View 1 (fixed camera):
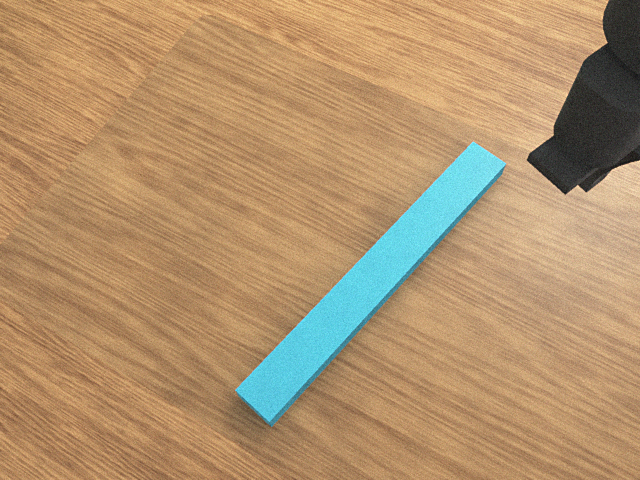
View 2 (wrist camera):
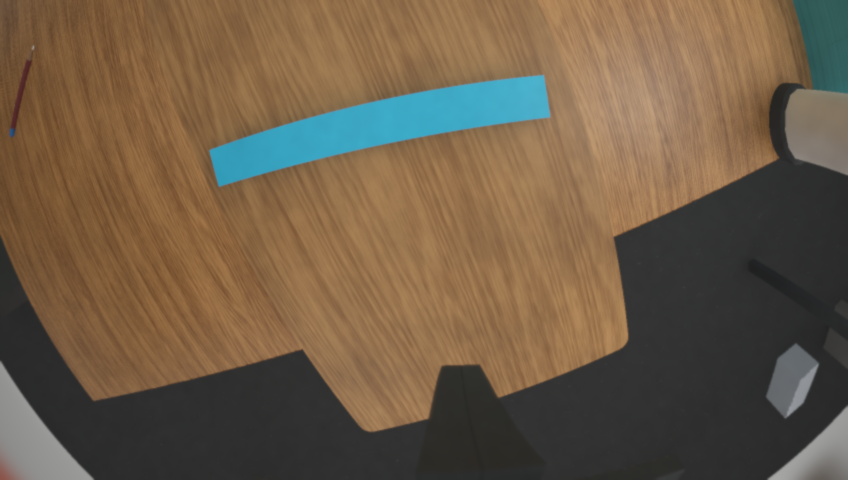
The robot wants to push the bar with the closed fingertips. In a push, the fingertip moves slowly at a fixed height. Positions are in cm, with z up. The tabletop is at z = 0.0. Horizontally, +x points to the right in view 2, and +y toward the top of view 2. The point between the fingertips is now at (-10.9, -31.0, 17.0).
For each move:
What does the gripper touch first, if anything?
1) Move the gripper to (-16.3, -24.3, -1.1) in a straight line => The bar
